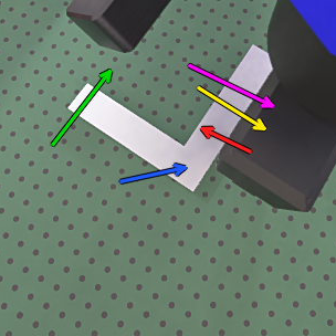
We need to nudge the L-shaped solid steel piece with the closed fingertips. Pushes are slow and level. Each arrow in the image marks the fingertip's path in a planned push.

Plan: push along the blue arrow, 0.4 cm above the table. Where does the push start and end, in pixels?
From (121, 181) to (184, 167)

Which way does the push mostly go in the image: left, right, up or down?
right

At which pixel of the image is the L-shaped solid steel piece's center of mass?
(183, 121)

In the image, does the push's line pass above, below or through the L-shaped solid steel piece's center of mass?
Below it

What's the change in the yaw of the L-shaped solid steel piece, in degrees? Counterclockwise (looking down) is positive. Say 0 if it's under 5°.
10
